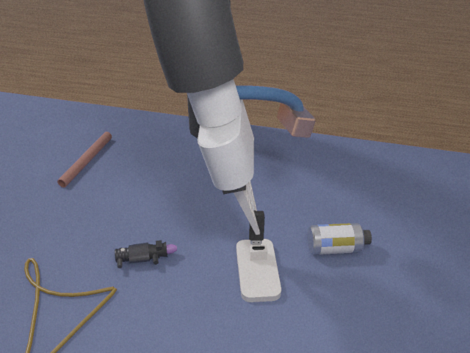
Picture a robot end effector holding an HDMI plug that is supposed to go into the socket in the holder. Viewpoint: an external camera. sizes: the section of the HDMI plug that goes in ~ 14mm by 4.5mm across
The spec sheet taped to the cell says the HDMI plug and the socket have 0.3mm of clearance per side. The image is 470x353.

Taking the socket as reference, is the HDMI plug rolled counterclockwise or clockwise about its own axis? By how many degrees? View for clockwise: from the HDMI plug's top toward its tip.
Can't tell exactly from this view: probably between 10 degrees clockwise and 18 degrees counterclockwise. A closer look or another angle would help.
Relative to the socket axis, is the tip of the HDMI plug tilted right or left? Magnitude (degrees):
1 degree right
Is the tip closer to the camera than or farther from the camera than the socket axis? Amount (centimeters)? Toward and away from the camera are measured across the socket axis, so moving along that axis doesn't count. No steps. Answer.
0.5 cm farther
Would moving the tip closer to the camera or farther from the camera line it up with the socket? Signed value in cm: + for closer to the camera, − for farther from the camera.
0.5
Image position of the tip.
(256, 243)
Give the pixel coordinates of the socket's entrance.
(258, 248)
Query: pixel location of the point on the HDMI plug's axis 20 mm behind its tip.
(256, 231)
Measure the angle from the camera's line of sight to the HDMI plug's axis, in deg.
45
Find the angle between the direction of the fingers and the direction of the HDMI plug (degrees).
15
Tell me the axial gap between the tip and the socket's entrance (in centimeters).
0.3
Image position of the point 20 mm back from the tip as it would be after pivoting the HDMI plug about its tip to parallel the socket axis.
(256, 231)
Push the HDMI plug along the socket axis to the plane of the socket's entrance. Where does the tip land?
(256, 245)
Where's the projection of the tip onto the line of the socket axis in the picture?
(258, 246)
